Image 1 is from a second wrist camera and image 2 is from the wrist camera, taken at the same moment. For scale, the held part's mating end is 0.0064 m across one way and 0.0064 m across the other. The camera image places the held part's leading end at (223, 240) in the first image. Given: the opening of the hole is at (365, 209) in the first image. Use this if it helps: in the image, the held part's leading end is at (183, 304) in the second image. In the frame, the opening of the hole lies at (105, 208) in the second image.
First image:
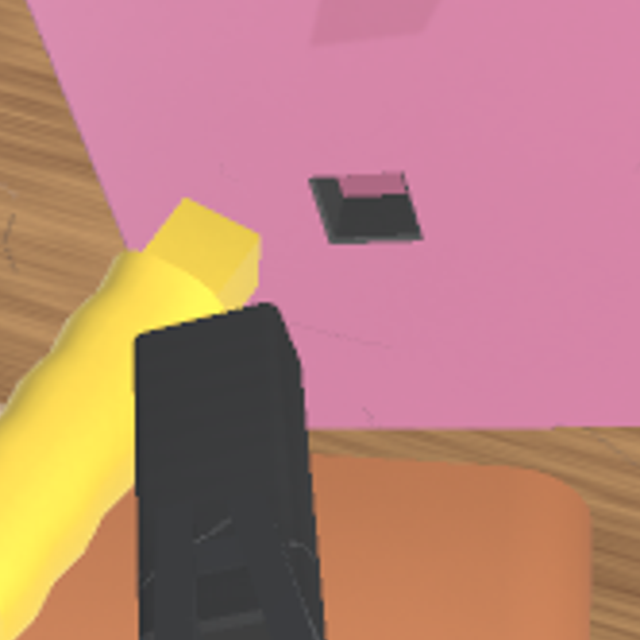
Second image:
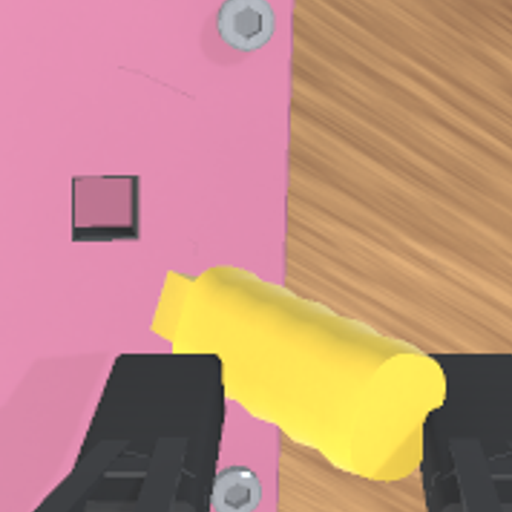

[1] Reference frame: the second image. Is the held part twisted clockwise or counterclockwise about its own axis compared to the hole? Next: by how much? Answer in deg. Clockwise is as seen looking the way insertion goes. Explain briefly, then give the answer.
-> Across its tip, its midline runs from (174, 333) to (192, 275)
Matched to the hole, that would run from (183, 333) to (183, 275)
So it's rolled about 20° clockwise
=> Clockwise, 20°
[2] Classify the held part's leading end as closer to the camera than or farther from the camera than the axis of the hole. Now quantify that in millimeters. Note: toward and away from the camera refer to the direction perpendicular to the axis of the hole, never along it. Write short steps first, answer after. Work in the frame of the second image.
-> The second image: tip at (183, 304), hole at (105, 208)
The first image: tip at (223, 240), hole at (365, 209)
Let g be the gap along the axis, d the offset away from the second image's camera, and s the offset to the right in the second image
s ≈ 3.6 mm
In the second image it looks 12.0 mm out along the axis: 0.27 g + 0.96 d - 0.05 s = 12.0
In the first image it looks 4.3 mm out along the axis: 0.72 g - 0.5 d + 0.47 s = 4.3
Solving: g = 10.4 mm, d = 9.8 mm
=> Farther, 9.8 mm
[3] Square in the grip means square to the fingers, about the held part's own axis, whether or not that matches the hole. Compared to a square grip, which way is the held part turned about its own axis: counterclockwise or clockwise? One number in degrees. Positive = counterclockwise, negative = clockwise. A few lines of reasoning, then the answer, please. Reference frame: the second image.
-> Across its tip, its midline runs from (174, 333) to (192, 275)
Square in the fingers, that would run from (184, 333) to (182, 275)
So it's rolled about 22° clockwise
=> -22
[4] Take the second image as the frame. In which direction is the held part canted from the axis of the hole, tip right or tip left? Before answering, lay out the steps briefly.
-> Tip at (183, 304)
30 mm back along its center line: (363, 399)
If it were straight, that would be at (240, 426)
The difference has a component of 126.6 px right
At about 12.19 px/mm, that's 126.6 / 12.19 = 10.4 mm
Its rear end leans asin(10.4 / 30) = 20° that way, so its tip points left
=> Left
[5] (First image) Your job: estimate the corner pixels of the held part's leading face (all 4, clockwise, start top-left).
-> (185, 195), (262, 234), (259, 283), (184, 245)
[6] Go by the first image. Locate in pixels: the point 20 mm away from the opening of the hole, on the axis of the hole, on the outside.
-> (319, 410)
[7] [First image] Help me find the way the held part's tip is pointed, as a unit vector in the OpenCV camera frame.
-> [0.61, -0.70, 0.37]
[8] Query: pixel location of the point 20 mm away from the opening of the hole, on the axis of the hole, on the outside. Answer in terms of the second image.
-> (125, 262)
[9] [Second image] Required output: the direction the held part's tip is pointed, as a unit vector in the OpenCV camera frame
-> [-0.57, -0.21, 0.80]
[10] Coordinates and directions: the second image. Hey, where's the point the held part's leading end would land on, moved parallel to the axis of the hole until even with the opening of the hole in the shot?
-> (169, 274)
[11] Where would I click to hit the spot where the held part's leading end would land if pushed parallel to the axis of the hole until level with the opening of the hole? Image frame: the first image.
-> (250, 141)
